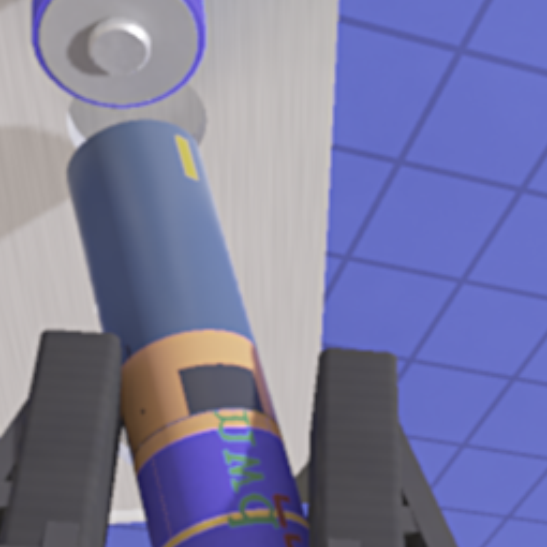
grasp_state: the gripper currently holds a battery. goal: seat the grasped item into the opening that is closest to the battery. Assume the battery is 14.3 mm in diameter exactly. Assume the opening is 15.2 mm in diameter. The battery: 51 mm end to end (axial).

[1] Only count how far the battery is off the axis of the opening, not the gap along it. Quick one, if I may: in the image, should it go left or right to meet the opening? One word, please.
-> right
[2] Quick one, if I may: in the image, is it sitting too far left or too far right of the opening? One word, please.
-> left
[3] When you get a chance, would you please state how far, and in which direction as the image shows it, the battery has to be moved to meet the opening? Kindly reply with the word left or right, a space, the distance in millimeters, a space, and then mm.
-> right 0.6 mm
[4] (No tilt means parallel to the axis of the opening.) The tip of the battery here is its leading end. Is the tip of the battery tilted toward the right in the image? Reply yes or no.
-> no
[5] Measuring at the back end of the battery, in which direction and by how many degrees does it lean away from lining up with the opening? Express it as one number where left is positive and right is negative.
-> -10°
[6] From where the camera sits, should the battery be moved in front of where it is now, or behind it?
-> behind
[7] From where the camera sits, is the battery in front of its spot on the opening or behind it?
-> in front
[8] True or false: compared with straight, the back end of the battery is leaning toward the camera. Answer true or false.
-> false
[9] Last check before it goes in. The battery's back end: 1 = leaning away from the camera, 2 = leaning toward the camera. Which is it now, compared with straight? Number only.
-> 1
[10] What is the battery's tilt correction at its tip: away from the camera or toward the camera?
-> The tip needs 7° away from the camera.
